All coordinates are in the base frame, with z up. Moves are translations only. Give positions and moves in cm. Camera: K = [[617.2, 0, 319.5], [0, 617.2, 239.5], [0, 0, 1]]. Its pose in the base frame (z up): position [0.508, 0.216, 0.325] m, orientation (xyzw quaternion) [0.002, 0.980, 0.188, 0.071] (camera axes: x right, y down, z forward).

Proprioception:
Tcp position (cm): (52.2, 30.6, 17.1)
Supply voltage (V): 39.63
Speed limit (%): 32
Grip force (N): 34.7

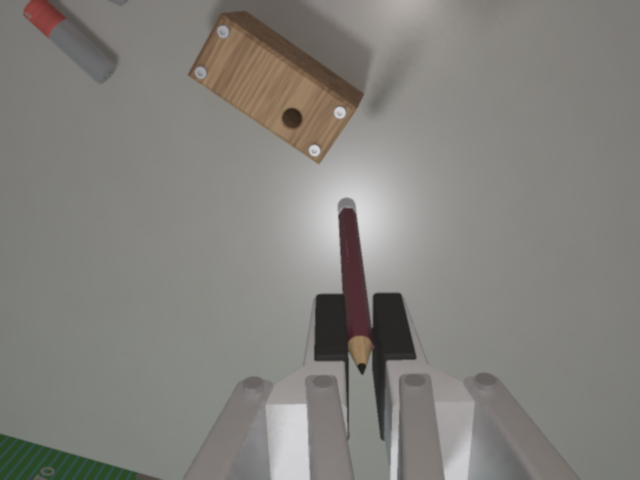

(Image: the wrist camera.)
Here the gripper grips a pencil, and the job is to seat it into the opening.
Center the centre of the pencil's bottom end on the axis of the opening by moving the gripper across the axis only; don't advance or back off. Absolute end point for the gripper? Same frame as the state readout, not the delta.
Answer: (54.9, 27.2, 17.1)
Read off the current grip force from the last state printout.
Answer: 34.7 N
